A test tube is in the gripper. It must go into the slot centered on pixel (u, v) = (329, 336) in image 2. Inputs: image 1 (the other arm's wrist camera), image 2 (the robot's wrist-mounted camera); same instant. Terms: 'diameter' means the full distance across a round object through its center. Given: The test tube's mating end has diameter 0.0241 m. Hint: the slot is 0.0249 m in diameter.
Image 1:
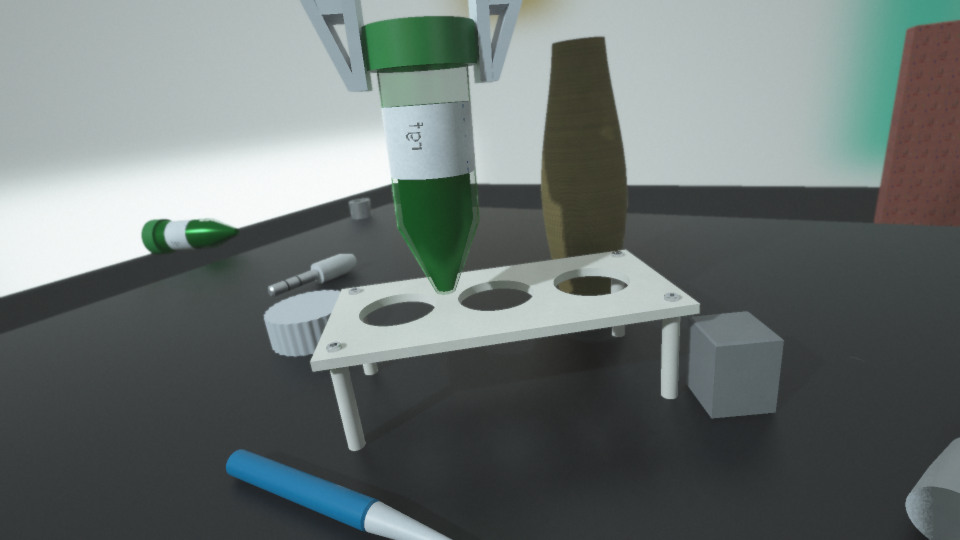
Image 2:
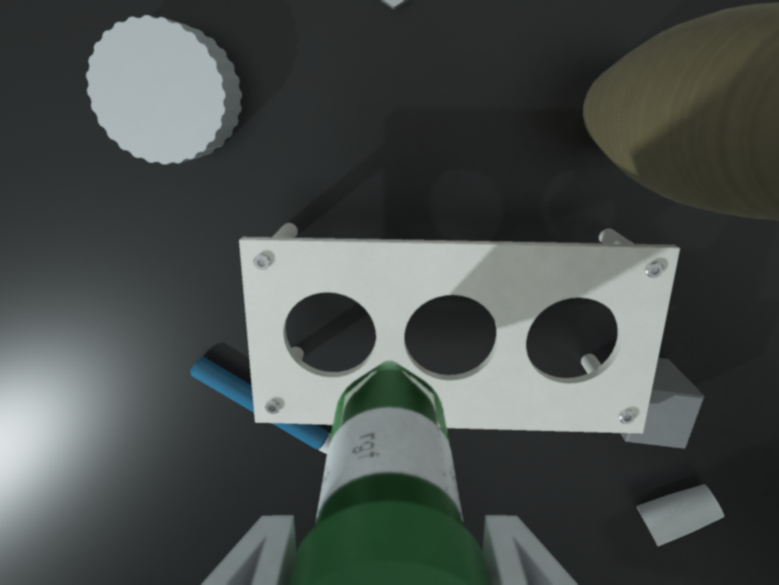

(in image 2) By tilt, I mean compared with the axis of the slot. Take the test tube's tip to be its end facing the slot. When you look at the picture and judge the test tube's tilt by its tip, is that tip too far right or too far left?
The tip is too far left.
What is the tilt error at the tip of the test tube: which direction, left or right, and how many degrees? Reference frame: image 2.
Left, 2°
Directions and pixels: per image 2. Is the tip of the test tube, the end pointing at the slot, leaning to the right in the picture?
No
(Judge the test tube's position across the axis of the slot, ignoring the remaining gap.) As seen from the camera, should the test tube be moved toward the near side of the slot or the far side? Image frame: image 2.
near
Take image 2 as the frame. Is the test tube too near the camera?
No
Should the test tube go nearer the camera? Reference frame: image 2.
Yes
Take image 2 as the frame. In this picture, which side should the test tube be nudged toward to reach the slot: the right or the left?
It should be nudged toward the left.
